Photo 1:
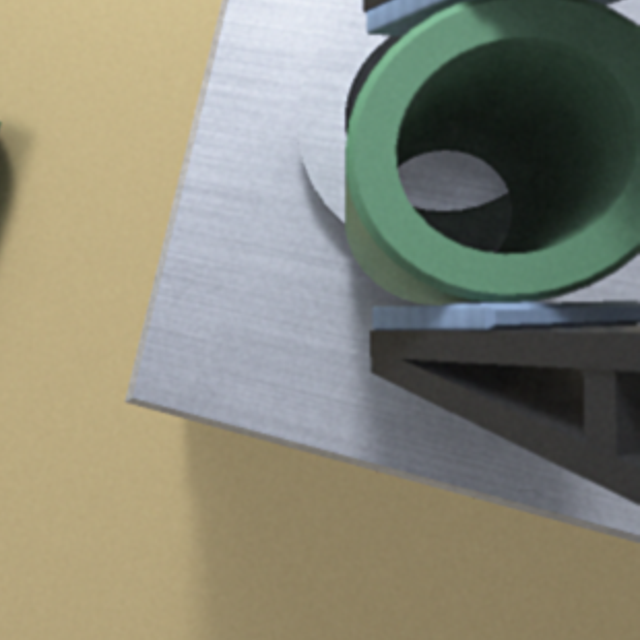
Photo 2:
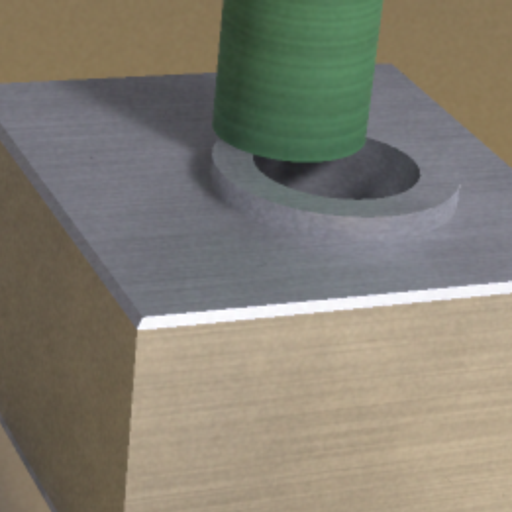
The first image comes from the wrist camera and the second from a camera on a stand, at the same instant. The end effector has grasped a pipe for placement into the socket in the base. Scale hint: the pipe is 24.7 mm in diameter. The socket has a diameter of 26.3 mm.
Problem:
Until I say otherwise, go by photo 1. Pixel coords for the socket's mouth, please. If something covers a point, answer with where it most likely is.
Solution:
(448, 112)

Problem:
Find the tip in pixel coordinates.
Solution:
(441, 214)

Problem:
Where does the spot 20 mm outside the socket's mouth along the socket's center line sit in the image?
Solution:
(465, 81)

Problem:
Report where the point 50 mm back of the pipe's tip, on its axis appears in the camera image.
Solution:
(493, 164)

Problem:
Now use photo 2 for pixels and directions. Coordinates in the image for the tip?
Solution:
(289, 130)

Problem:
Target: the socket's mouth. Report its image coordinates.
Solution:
(336, 164)

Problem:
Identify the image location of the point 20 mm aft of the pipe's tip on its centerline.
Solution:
(301, 10)

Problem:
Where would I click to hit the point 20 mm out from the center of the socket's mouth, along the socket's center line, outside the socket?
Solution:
(351, 41)

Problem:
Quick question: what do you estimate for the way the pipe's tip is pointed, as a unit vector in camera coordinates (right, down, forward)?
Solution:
[-0.11, 0.85, 0.51]

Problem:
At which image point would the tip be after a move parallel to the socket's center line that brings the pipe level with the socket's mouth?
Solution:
(288, 131)

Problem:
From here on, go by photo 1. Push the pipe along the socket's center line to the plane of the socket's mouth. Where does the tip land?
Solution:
(441, 214)

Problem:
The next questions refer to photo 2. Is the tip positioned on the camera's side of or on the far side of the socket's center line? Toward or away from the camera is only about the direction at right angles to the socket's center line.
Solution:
far side

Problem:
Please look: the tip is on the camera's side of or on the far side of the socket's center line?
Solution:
far side

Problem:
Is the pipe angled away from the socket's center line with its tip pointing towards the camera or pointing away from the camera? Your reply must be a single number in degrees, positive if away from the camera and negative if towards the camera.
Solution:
0

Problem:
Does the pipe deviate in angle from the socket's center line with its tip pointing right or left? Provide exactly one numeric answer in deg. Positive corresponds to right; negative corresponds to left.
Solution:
0

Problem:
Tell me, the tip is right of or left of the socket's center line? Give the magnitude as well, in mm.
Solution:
left, 8 mm

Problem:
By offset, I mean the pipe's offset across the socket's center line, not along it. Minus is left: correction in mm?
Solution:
8 mm

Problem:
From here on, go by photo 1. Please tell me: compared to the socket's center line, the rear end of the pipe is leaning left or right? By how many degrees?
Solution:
0°

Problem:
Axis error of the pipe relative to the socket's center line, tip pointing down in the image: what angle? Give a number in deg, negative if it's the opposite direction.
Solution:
0
